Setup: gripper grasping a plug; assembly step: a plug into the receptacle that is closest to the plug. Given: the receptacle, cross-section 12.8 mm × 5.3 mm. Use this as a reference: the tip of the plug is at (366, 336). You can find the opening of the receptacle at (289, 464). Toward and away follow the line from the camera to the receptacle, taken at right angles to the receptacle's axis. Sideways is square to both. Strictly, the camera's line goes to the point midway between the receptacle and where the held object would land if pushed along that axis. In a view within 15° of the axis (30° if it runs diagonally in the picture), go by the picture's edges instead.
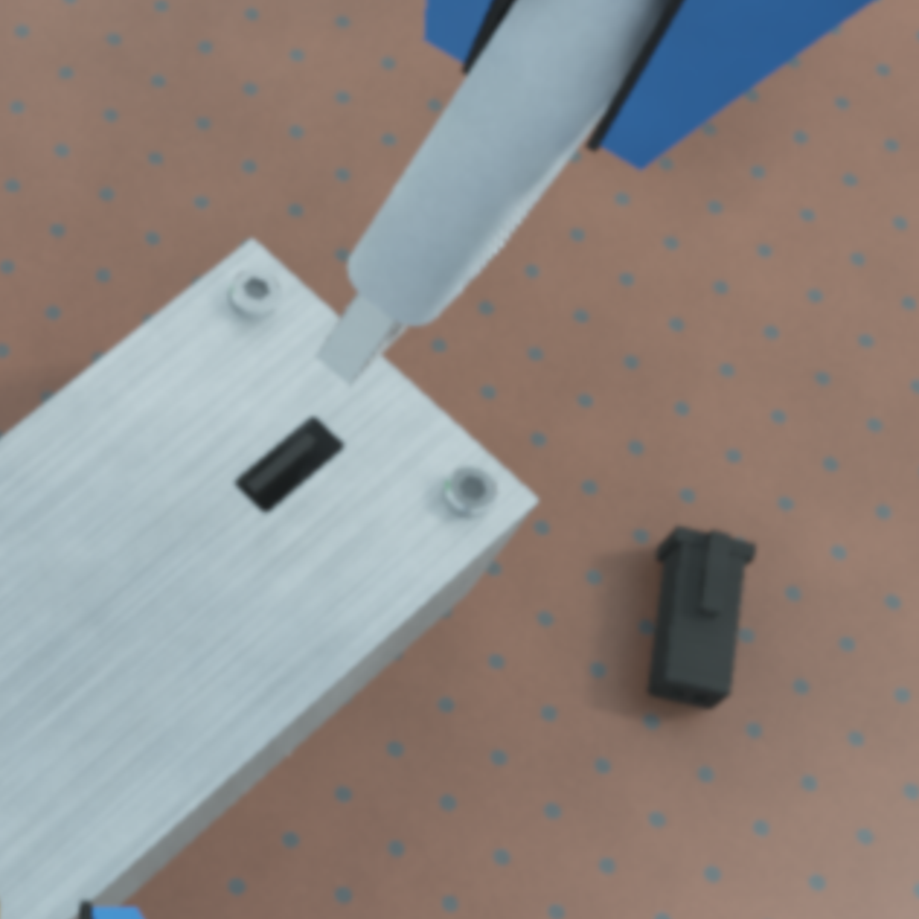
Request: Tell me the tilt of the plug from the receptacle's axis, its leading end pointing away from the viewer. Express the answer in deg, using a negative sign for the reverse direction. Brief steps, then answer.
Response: Leading end at (366, 336)
30 mm back along its center line: (525, 111)
If it were straight, that would be at (473, 118)
The difference has a component of 30.2 px away from the viewer
At about 10.25 px/mm, that's 30.2 / 10.25 = 2.9 mm
Its tail end leans asin(2.9 / 30) = 6° that way, so its leading end points toward the viewer
Answer: -6
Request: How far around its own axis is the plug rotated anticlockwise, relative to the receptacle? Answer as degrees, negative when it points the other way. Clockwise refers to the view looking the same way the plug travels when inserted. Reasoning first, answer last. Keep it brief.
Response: Across its leading end, its midline runs from (348, 321) to (384, 351)
Matched to the receptacle, that would run from (349, 319) to (382, 352)
So it's rolled about 7° anticlockwise
Answer: 7
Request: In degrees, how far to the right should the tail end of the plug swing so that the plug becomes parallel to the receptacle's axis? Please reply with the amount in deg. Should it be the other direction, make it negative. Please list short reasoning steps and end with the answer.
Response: Leading end at (366, 336)
30 mm back along its center line: (525, 111)
If it were straight, that would be at (473, 118)
The difference has a component of 44.0 px to the right
At about 12.71 px/mm, that's 44.0 / 12.71 = 3.5 mm
Its tail end leans asin(3.5 / 30) = 7° that way, so its leading end points to the left
Answer: -7
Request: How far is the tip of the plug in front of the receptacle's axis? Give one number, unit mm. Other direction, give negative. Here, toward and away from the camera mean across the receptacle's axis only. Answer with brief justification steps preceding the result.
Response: Leading end at (366, 336), receptacle at (289, 464)
Gap along the axis ≈ 23.5 mm
Pushed straight in, it lands at (304, 462)
Its miss has a component of 8.0 px away from the viewer
Scale that way ≈ 8.15 px/mm
Offset = 8.0 / 8.15 = 1.0 mm
Answer: -1.0
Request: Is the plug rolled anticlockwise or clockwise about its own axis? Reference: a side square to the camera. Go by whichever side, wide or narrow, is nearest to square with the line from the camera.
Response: Clockwise
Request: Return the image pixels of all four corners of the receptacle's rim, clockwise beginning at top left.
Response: (230, 482), (312, 413), (347, 446), (265, 515)
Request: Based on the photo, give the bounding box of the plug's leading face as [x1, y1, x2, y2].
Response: [313, 285, 418, 387]
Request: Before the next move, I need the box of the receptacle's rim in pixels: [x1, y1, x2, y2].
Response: [230, 413, 347, 515]
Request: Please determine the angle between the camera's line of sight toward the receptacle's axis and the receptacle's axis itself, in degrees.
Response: 33 deg
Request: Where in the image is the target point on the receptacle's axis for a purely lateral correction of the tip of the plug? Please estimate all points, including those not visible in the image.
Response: (349, 338)
